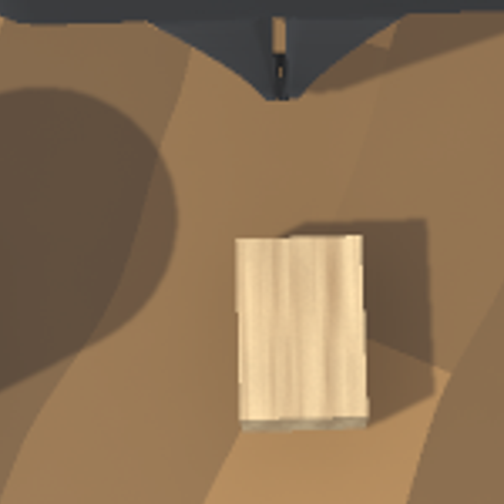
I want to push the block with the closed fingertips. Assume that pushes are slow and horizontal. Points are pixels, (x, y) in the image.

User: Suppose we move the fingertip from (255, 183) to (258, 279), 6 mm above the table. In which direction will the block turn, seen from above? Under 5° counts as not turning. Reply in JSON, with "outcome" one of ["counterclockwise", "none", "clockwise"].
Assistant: {"outcome": "counterclockwise"}

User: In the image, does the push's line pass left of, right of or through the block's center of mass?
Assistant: Left of it

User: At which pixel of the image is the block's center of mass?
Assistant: (301, 334)
